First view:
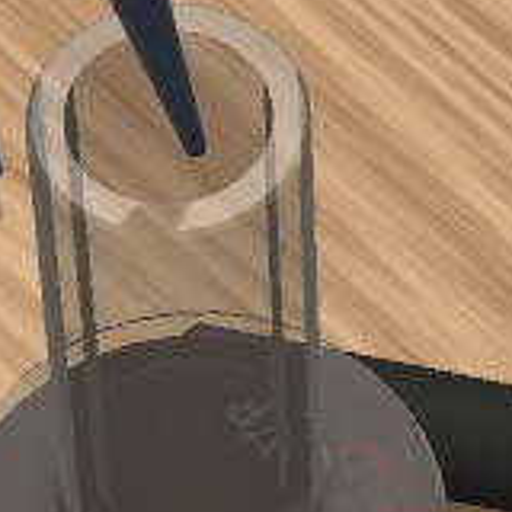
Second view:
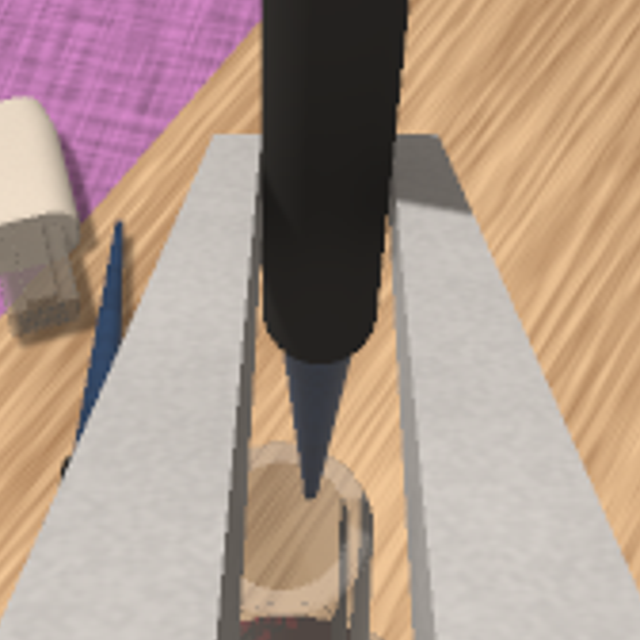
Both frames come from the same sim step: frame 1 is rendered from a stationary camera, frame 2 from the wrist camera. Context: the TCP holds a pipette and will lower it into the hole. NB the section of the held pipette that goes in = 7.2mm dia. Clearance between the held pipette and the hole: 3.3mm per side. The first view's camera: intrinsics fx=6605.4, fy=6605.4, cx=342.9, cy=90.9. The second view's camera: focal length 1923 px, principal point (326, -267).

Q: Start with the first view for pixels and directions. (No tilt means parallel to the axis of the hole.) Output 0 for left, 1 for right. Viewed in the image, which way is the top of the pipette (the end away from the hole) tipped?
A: 0
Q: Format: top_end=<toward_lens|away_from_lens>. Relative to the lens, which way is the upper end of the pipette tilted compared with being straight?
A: top_end=away_from_lens
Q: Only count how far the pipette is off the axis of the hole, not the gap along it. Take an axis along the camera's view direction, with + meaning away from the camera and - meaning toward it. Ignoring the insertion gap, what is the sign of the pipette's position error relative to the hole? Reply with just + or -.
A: -
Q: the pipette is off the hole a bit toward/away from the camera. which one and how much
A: toward, 3.6 mm
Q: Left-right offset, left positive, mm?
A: -1.7 mm
